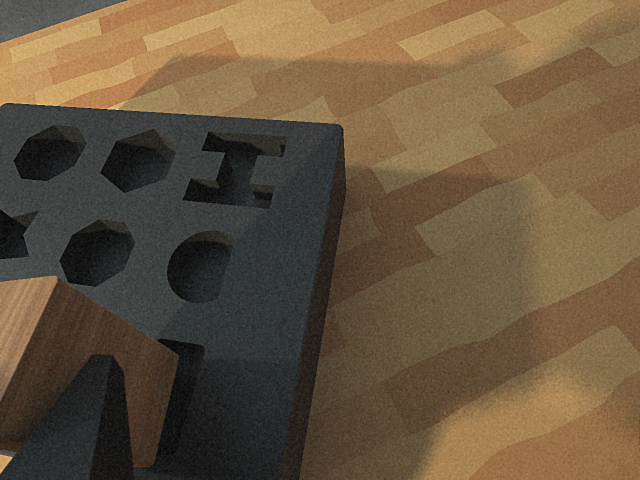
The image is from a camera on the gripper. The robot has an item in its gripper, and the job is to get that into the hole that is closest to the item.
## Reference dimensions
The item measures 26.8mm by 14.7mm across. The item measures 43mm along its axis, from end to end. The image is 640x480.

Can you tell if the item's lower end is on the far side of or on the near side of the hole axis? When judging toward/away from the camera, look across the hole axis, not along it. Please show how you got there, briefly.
Tip at [142, 406], hole at [164, 393]
Gap along the axis ≈ 4.0 mm
Pushed straight in, it lands at [149, 407]
Its miss has a component of 9.5 px to the far side
Scale that way ≈ 3.5 px/mm
Offset = 9.5 / 3.5 = 2.7 mm
So: Far side
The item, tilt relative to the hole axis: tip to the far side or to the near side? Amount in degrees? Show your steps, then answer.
Tip at [142, 406]
30 mm back along its center line: [51, 371]
If it were straight, that would be at [63, 394]
The difference has a component of 24.2 px to the far side
At about 4.66 px/mm, that's 24.2 / 4.66 = 5.2 mm
Its back end leans asin(5.2 / 30) = 10° that way, so its tip points to the near side
So: Near side, 10°
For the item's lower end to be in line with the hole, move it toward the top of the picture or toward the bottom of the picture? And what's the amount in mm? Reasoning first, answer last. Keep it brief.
Tip at [142, 406], hole at [164, 393]
Gap along the axis ≈ 4.0 mm
Pushed straight in, it lands at [149, 407]
Its miss has a component of 17.2 px toward the bottom of the picture
Scale that way ≈ 4.2 px/mm
Offset = 17.2 / 4.2 = 4.1 mm
So: Up, 4.1 mm
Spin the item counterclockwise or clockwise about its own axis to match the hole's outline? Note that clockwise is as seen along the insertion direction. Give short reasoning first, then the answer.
Across its tip, its midline runs from [125, 466] to [156, 354]
Matched to the hole, that would run from [118, 466] to [163, 355]
So it's rolled about 9° counterclockwise
So: Clockwise
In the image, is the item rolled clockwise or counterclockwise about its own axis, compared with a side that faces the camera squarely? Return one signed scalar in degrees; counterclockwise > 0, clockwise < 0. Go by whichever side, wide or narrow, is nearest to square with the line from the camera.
17
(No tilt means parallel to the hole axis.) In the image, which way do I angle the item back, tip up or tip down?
Tip up
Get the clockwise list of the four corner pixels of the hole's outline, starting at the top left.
[155, 337], [206, 345], [174, 457], [118, 445]
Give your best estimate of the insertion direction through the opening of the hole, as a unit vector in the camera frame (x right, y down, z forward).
[0.09, 0.45, 0.89]
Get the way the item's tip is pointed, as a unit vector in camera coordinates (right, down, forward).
[0.24, 0.57, 0.79]
